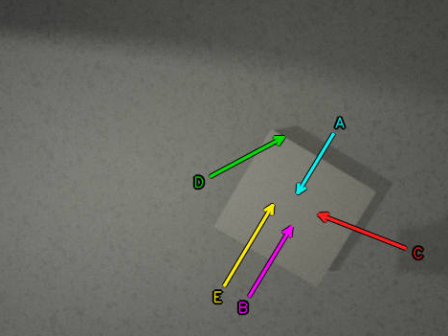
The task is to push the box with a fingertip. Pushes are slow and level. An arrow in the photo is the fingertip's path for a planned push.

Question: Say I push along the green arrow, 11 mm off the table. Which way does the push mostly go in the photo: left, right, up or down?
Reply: right

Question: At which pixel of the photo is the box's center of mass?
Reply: (292, 205)

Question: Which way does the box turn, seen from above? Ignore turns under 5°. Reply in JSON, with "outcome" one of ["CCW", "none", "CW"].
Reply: {"outcome": "CW"}
